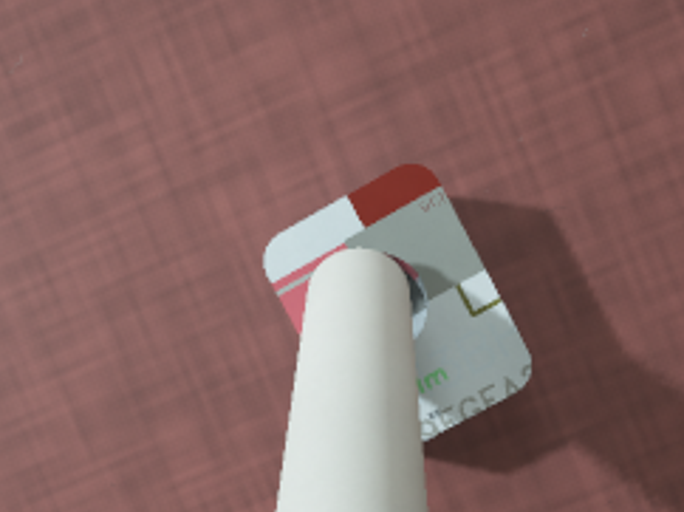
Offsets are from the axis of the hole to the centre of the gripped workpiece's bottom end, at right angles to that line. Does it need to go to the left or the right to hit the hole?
right
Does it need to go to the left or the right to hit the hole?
right
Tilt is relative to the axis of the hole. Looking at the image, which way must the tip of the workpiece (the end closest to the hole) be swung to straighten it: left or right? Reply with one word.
right
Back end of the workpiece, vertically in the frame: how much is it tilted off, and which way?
31°, down
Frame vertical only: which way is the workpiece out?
Toward the top
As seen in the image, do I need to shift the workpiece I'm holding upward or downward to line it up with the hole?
downward
